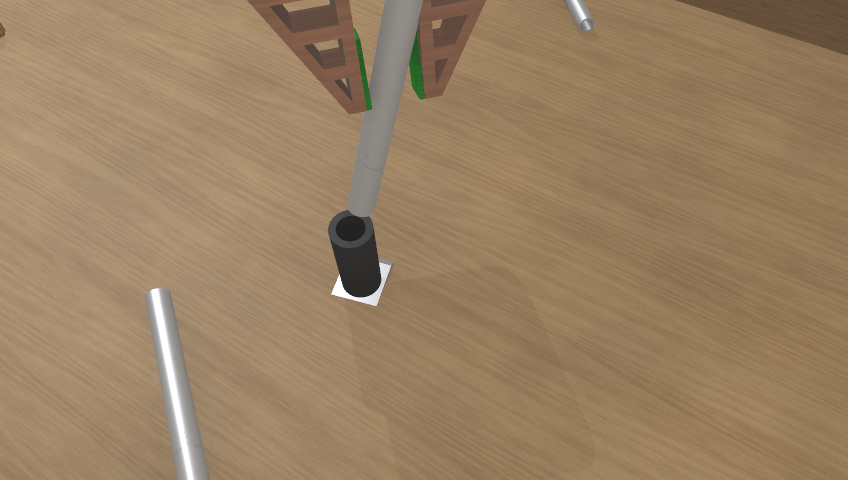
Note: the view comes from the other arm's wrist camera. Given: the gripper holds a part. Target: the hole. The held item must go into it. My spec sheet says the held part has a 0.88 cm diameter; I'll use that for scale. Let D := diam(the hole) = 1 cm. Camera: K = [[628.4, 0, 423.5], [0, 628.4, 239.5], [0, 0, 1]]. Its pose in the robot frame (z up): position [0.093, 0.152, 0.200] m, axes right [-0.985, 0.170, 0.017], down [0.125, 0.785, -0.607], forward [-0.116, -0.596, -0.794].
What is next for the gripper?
Tilt the part's tail end 15° to the left and 7° nearer to the camera, pivoting on its tip. Shift the part 4.6 mm to the left. Then push it straight in.

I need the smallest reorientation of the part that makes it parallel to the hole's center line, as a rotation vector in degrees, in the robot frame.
[-8, 15, -1]

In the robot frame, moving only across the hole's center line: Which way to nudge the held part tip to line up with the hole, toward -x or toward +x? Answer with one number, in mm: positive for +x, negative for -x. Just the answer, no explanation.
4.5

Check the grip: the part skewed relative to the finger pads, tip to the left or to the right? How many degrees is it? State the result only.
left, 16°

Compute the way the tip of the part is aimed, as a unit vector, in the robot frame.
[0.21, 0.04, -0.98]

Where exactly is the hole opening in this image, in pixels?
(350, 228)

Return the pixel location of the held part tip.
(361, 206)

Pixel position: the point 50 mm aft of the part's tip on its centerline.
(389, 72)

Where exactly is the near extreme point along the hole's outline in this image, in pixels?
(353, 241)

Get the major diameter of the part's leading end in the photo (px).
28 px

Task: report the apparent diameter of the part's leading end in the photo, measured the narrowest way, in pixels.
20 px

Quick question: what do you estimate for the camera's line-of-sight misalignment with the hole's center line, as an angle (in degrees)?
33°

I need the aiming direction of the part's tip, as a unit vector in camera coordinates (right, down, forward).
[-0.22, 0.65, 0.73]

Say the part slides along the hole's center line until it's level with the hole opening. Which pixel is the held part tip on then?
(364, 225)

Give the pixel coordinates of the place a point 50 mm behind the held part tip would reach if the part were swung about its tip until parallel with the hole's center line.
(340, 92)
